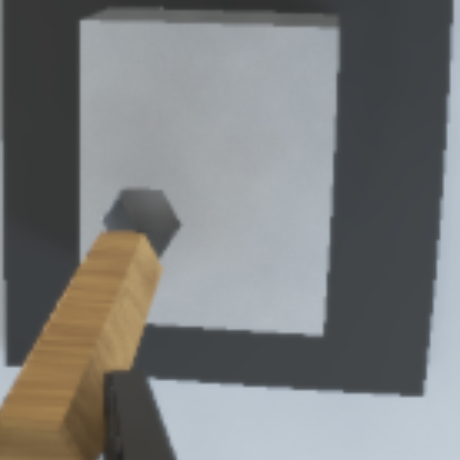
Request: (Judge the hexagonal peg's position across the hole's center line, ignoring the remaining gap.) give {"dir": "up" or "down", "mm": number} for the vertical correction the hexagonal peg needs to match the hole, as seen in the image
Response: {"dir": "up", "mm": 3.4}
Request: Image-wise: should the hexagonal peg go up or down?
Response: Up
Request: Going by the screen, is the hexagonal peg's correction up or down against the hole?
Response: The correction is up on the screen.
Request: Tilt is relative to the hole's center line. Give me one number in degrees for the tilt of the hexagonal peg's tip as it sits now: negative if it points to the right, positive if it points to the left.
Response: +3°
